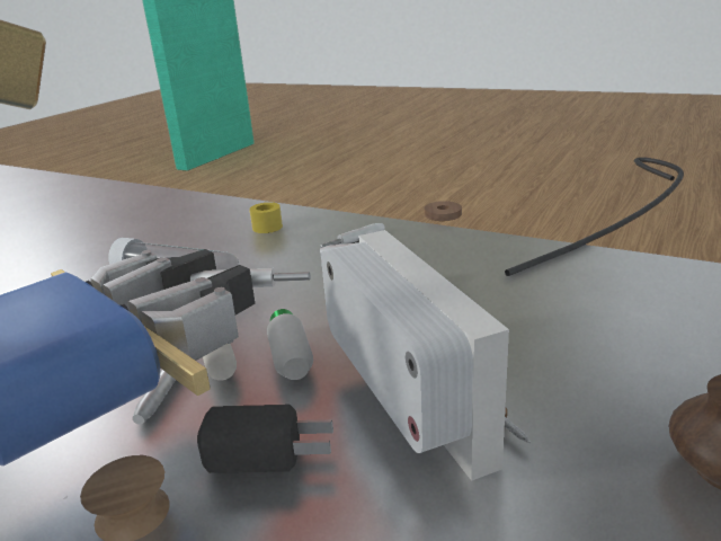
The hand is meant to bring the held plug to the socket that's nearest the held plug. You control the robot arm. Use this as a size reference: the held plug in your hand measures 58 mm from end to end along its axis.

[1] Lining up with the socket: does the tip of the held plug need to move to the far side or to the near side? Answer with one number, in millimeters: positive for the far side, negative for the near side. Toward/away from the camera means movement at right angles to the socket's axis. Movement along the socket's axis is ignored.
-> 0
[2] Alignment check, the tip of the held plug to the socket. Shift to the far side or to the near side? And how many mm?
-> 0 mm
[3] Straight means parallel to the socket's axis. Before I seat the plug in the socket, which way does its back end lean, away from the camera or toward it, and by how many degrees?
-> Away from the camera, by 24 degrees.
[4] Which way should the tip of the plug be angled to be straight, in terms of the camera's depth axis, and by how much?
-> Away from the camera, 24°
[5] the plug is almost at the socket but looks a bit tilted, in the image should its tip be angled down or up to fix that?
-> its tip should be angled up.
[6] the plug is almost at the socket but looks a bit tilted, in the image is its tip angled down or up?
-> its tip is angled down.
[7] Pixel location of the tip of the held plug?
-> [310, 276]
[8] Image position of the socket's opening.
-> [330, 270]
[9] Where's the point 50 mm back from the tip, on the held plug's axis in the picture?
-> [208, 279]
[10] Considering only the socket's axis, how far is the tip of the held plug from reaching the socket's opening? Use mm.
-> 10 mm
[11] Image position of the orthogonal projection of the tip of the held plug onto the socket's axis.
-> [310, 275]
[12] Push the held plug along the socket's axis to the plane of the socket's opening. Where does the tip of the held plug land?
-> [330, 271]
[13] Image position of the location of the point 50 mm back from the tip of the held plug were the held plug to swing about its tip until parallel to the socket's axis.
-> [205, 300]
